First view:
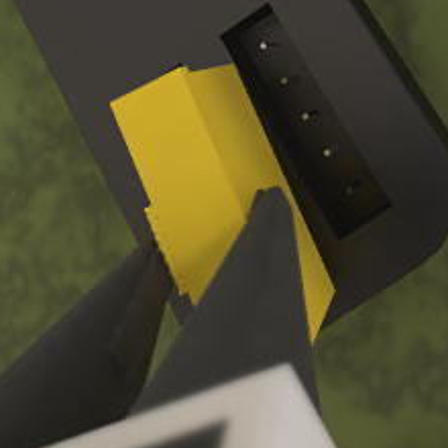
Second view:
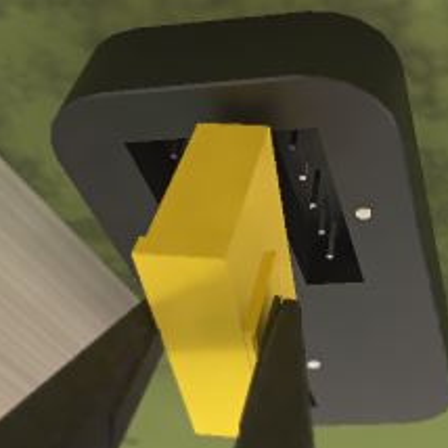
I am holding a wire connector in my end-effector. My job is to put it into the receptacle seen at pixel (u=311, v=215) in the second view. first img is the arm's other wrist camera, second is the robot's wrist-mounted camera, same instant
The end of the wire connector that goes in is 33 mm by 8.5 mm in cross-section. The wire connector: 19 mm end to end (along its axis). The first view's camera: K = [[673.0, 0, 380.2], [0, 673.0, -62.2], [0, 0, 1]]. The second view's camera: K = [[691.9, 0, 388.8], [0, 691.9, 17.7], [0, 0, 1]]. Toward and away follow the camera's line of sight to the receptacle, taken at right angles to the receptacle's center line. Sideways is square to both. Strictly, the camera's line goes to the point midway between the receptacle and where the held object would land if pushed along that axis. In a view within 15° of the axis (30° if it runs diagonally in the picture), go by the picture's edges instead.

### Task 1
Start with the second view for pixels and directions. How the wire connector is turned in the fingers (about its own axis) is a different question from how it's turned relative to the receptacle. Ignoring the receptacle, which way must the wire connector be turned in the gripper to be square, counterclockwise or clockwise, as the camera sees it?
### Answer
It must be turned clockwise in the gripper.
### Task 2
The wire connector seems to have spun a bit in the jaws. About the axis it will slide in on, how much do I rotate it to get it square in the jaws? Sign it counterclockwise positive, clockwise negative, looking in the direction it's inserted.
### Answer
-5°
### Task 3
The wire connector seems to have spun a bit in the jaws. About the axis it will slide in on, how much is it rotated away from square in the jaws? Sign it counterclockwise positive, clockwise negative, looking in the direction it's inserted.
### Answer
5°
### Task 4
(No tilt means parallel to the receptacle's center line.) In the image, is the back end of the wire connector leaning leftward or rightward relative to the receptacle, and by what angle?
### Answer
Leftward, 3°
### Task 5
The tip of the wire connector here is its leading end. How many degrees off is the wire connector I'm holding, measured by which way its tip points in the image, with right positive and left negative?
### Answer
3°
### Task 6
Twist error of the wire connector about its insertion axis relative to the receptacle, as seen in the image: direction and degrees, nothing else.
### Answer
clockwise 7°
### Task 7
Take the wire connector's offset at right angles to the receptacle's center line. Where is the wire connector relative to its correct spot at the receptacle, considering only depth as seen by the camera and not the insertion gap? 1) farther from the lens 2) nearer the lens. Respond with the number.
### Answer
2
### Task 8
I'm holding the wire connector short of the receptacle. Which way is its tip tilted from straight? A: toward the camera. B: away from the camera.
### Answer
B
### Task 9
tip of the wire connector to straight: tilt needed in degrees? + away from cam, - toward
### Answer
-3°
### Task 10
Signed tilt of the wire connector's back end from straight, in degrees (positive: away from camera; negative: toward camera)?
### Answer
-3°
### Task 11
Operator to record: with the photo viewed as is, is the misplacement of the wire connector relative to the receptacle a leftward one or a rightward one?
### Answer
Leftward
